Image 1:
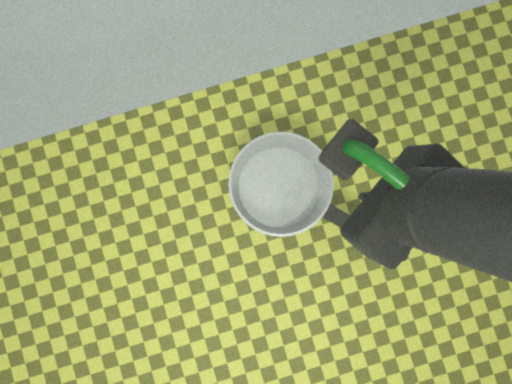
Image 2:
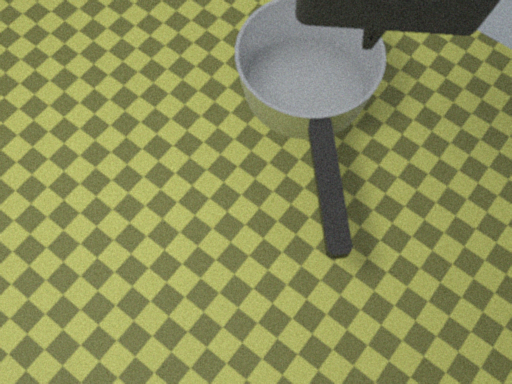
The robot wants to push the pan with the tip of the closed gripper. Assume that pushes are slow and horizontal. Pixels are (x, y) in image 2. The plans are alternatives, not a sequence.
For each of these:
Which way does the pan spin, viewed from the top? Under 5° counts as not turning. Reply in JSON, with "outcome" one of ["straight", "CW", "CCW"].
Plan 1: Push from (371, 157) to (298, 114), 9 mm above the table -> {"outcome": "CW"}
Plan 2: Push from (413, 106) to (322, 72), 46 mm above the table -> {"outcome": "straight"}
